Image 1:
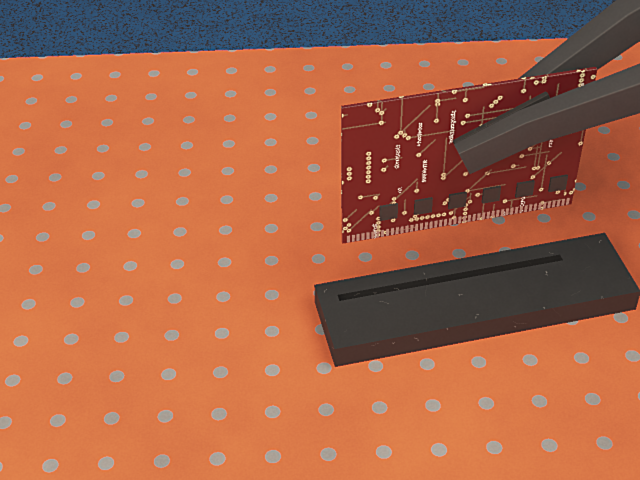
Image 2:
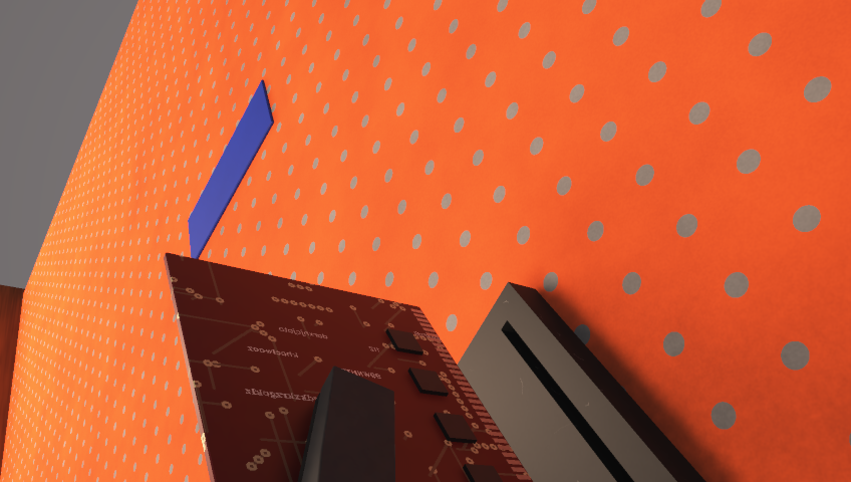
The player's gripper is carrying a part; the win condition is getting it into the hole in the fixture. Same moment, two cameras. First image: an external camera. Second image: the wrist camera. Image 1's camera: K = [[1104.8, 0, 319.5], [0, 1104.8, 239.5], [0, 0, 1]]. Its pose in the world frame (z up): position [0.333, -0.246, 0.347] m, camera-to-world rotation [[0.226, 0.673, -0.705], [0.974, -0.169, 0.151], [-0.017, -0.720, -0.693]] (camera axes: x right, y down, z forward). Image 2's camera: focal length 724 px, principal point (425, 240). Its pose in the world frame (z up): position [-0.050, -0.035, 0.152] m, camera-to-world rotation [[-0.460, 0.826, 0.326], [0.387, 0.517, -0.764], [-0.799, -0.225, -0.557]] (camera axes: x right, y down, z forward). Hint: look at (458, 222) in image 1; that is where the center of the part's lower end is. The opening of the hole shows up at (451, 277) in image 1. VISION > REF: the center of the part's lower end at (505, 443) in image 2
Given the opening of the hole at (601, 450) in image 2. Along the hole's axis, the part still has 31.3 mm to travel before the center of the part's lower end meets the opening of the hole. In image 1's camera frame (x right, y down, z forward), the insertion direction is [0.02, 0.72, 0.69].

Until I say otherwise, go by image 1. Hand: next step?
It's lined up and straight, so guide it straight in.
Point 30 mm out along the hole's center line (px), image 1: (456, 225)
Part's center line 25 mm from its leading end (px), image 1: (462, 175)
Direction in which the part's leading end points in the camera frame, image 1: [0.02, 0.72, 0.69]
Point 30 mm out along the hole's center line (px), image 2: (508, 442)
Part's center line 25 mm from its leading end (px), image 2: (409, 434)
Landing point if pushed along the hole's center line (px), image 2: (603, 452)
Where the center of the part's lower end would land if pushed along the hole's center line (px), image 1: (453, 277)
